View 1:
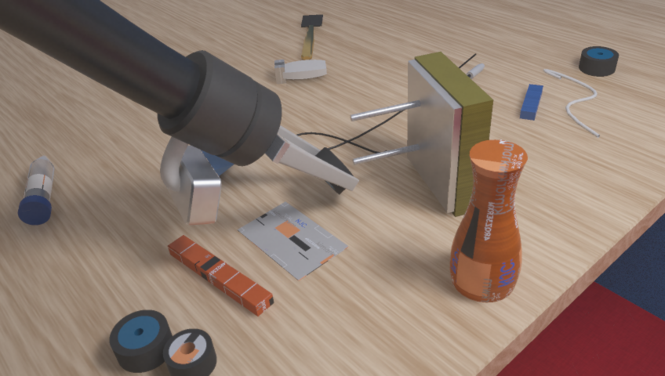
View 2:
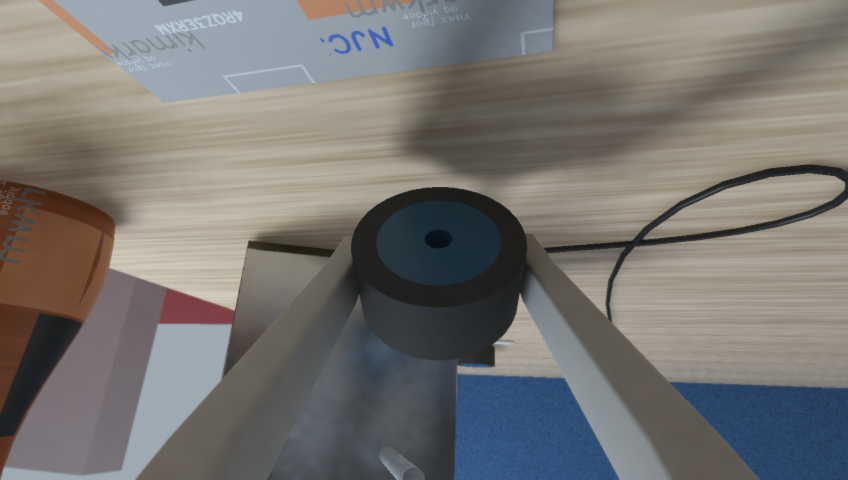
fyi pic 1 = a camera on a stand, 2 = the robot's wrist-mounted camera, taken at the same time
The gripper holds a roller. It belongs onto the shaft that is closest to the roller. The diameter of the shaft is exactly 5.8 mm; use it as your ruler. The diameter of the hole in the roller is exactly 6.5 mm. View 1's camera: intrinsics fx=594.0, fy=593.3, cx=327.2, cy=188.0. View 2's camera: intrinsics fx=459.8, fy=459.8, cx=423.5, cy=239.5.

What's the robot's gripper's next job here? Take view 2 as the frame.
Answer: Tilt the roller's tail end 11° to the right and 28° toward the bottom of the picture, pivoting on its leading end. Shift the roller 2 mm to the left and 1 mm toward the top of the picture. Then push it straight on.
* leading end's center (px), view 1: [340, 163]
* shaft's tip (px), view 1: [353, 162]
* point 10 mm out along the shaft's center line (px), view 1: [342, 164]
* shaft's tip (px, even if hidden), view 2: [423, 300]
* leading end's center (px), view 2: [439, 294]
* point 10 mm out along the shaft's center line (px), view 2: [430, 292]
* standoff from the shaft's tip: 12 mm
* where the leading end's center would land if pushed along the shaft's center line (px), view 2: [430, 303]
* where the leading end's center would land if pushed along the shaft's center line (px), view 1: [352, 160]
